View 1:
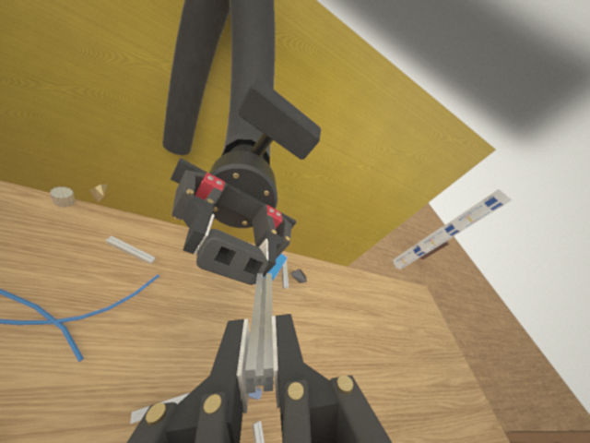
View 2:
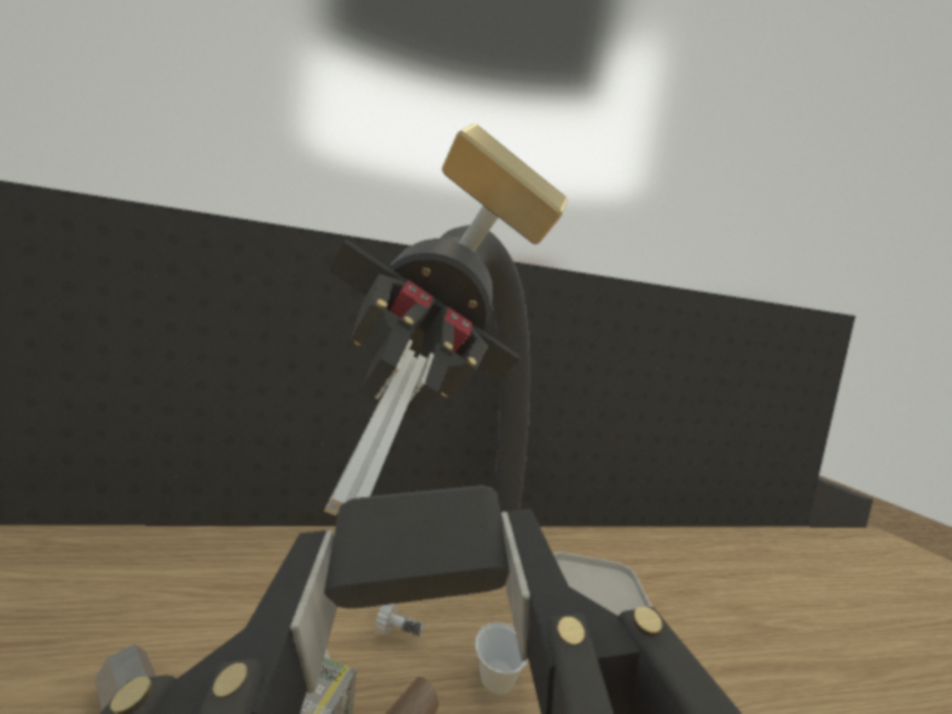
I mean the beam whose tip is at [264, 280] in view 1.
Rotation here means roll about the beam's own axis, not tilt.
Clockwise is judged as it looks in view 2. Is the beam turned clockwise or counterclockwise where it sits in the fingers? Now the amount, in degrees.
counterclockwise, 5°
